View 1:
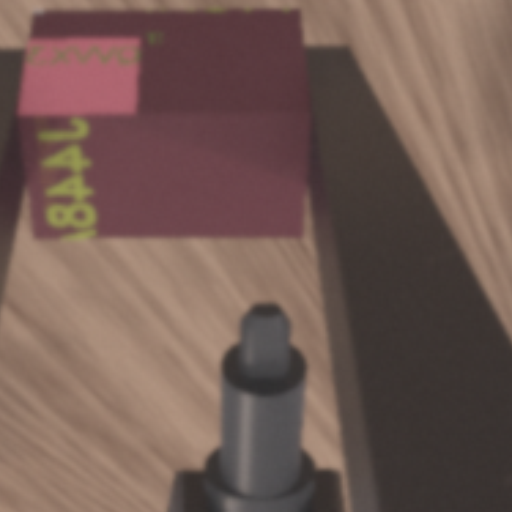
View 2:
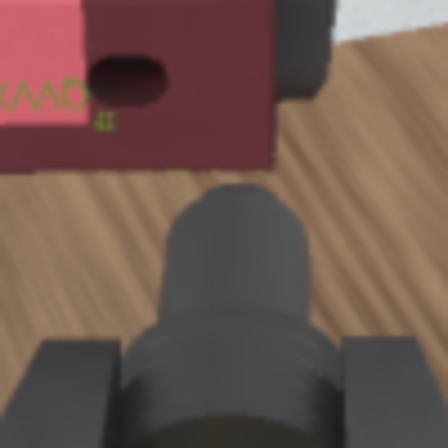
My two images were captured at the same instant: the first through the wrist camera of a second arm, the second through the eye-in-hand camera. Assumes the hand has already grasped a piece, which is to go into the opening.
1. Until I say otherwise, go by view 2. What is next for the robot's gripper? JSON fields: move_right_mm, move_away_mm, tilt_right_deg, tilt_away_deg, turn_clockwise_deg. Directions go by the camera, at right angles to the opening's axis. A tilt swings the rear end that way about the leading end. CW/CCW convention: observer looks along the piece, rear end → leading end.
{"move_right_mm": -9.3, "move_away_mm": -0.6, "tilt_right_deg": 0, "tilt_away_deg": 0, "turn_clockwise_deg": 0}
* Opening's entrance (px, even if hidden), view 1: [178, 189]
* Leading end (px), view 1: [266, 309]
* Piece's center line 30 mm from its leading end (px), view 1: [259, 471]
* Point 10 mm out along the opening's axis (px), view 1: [179, 260]
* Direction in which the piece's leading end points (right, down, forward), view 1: [-0.01, -0.74, -0.67]
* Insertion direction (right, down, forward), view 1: [-0.01, -0.74, -0.67]
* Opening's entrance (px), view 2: [127, 82]
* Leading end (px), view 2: [239, 196]
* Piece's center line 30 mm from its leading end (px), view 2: [232, 380]
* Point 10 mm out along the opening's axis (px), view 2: [119, 125]
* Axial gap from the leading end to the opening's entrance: 19.9 mm
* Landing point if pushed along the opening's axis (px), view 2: [243, 103]
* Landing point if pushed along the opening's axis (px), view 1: [271, 175]
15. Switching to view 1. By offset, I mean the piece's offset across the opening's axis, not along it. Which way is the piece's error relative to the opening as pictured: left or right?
Right
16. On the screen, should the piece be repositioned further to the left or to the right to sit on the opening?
It should be repositioned further to the left.
